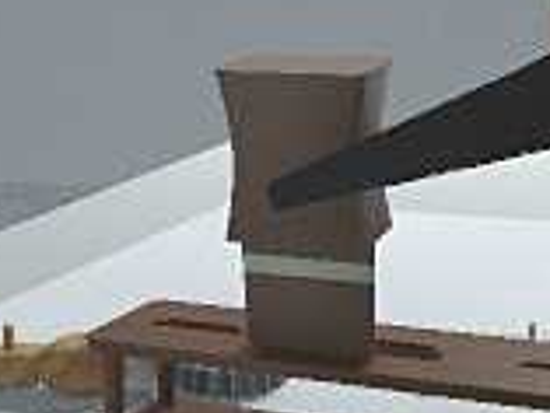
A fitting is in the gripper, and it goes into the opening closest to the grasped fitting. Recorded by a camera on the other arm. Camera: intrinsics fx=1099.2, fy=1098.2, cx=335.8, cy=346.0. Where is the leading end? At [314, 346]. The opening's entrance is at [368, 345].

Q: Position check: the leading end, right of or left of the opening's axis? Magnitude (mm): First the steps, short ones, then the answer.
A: Leading end at [314, 346], opening at [368, 345]
Gap along the axis ≈ 0.5 mm
Pushed straight in, it lands at [314, 348]
Its miss has a component of 54.6 px left
Scale that way ≈ 4.19 px/mm
Offset = 54.6 / 4.19 = 13.0 mm
So: 13.0 mm left

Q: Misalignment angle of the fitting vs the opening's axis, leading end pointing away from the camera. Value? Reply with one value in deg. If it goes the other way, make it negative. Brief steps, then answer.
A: If it were straight, the fitting would be seen about 72° from end-on
It's seen about 67° from end-on
Its top leans 72 - 67 = 5° towards the camera, so its leading end points away from the camera
So: 5

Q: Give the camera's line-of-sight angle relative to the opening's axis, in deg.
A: 73

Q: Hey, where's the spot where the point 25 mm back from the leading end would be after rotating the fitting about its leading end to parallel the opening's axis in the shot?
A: [315, 243]
